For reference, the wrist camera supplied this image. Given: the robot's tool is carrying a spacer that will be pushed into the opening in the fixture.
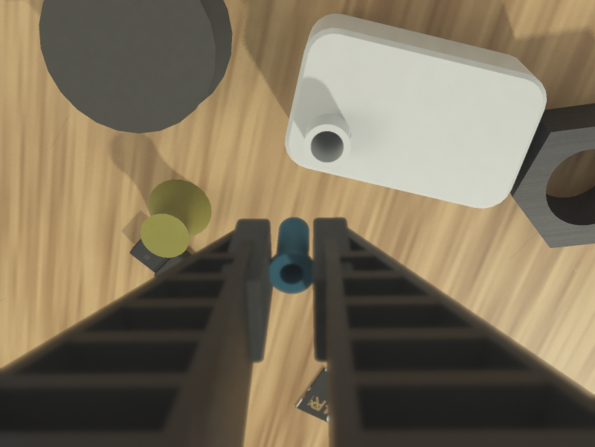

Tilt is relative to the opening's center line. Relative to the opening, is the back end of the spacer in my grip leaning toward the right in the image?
Yes

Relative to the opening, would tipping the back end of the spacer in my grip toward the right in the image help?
No

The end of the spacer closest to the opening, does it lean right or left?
It leans left.

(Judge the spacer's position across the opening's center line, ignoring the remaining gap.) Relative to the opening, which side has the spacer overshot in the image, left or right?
Left

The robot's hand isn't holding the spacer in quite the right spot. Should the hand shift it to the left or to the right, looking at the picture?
It should shift it to the right.

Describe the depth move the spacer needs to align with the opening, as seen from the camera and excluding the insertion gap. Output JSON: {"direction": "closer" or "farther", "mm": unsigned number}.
{"direction": "closer", "mm": 5.9}
